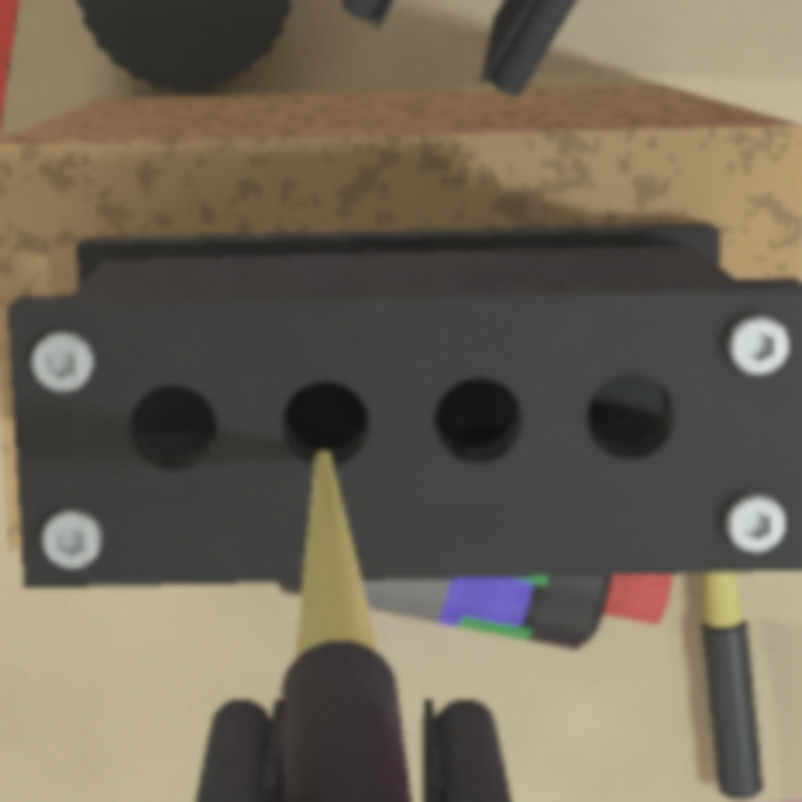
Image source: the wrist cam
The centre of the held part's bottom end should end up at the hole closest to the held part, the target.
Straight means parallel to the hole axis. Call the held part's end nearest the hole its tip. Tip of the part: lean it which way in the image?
Right
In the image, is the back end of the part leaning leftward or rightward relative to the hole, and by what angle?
Rightward, 2.4°
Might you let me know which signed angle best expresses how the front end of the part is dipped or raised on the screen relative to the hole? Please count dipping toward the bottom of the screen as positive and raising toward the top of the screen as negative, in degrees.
-7.5°
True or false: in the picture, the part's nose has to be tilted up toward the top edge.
False
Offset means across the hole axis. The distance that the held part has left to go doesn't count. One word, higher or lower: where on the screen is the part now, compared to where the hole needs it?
lower
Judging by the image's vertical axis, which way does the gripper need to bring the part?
Up
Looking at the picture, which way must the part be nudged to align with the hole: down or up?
Up
